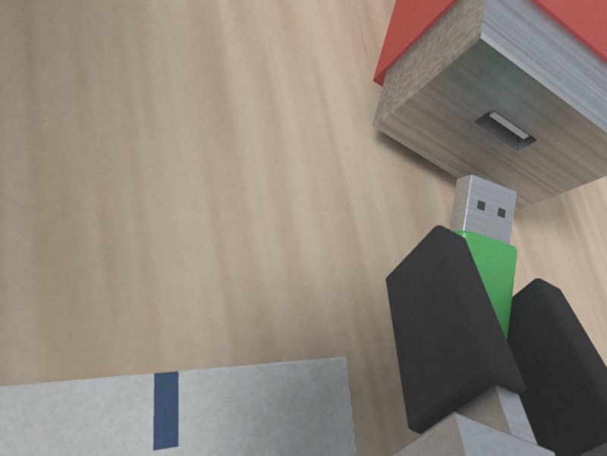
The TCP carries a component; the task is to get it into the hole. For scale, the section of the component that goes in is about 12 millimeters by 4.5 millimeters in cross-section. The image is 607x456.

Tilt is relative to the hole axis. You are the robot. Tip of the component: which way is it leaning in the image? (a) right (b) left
a
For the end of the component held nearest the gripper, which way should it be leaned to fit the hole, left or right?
right
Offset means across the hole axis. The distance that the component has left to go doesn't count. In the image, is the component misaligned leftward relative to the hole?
Yes
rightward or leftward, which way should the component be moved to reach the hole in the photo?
rightward
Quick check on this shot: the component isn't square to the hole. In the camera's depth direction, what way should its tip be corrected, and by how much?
Away from the camera, 16°
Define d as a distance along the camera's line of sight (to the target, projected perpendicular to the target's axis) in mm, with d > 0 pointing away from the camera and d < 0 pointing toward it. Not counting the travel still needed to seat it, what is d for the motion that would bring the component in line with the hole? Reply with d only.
-6.7
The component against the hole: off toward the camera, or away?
away
